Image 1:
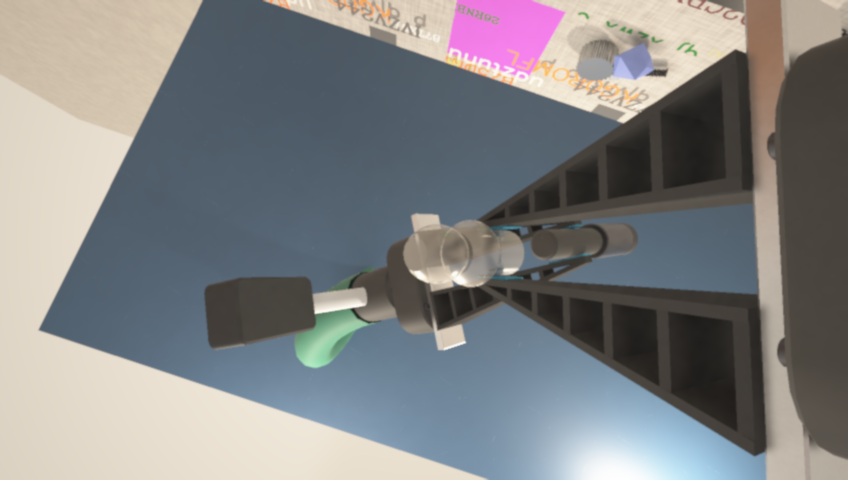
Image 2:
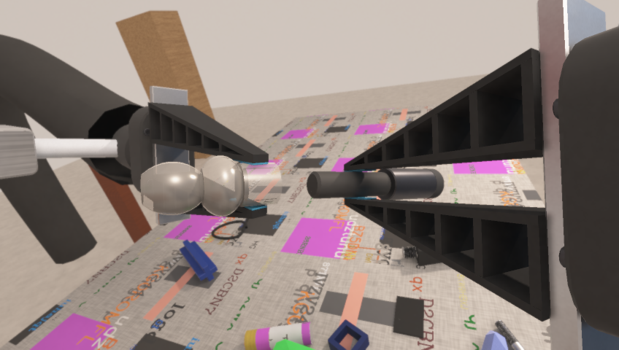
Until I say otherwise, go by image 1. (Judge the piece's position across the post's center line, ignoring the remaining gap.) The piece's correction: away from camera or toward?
Toward the camera.
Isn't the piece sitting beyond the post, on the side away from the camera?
Yes
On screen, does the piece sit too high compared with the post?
No
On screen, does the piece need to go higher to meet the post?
Yes
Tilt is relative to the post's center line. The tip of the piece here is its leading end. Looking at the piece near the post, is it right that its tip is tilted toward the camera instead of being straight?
No
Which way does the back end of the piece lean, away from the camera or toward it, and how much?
Toward the camera, 2 degrees.
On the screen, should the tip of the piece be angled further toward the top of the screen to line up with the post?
Yes
